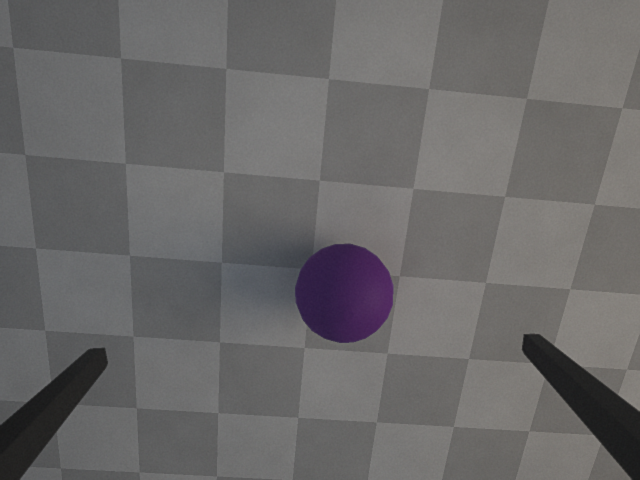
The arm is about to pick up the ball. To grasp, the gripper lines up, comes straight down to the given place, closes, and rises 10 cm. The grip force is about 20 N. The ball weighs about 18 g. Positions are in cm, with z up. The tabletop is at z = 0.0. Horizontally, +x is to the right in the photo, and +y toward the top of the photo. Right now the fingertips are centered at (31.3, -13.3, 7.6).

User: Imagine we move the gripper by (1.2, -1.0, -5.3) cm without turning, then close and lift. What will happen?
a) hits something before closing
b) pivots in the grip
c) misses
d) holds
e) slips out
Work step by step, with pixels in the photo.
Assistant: Open fingertips: (207, 300) and (480, 291)
Their height above the table: 2.3 cm
Way in: clear.
The fingers overlap it by 1.5 cm from their tips.
Width at the pads: 3.6 cm
Once gripped, the pads press on it about 10° from head-on.
Weight: about 18 g
Center of mass: (344, 292), 0.0 cm horizontally from the middle of where it's gripped
The pads can hold that.
Answer: d
